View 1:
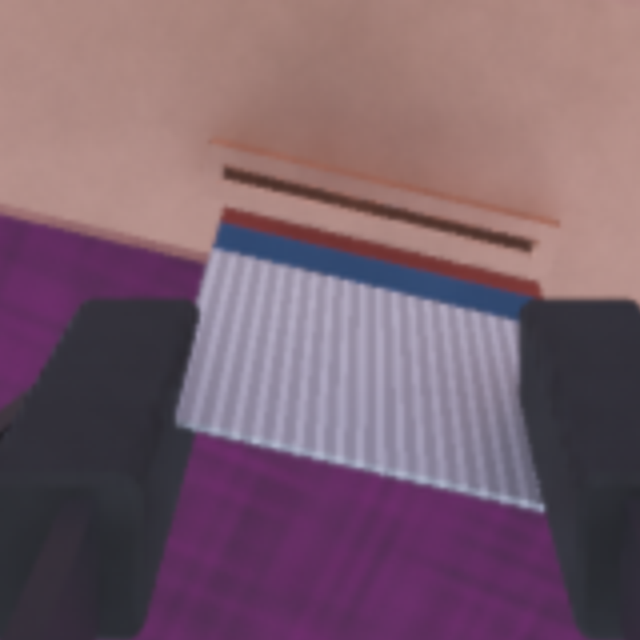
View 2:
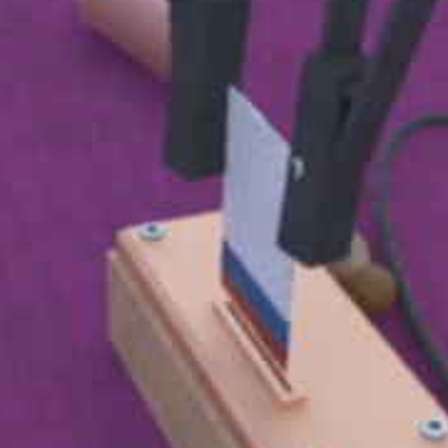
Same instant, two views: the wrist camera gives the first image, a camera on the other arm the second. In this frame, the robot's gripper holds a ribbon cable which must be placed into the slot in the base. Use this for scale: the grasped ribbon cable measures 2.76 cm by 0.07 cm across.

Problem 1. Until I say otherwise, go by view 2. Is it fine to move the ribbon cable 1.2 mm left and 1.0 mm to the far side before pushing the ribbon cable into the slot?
No. That move goes the wrong way. Shift the ribbon cable 1.2 mm right and 1.0 mm to the far side. Then guide it straight in.
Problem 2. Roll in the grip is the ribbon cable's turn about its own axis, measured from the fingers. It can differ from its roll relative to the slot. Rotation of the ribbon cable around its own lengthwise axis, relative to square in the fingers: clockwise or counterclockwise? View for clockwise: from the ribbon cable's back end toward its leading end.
Clockwise
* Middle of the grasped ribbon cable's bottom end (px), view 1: (381, 247)
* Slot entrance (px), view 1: (380, 211)
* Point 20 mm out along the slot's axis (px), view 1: (381, 297)
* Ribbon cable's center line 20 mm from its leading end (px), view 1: (382, 342)
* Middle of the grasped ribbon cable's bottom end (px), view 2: (252, 325)
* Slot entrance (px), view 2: (257, 344)
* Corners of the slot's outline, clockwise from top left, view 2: (224, 302), (230, 300), (294, 390), (288, 392)
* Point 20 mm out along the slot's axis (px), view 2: (263, 248)
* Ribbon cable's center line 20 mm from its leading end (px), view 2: (257, 226)
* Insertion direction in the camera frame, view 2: [-0.07, 0.83, 0.55]
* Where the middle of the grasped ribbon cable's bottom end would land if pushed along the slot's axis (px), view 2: (250, 347)
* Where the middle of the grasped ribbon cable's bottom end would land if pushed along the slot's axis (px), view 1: (380, 228)
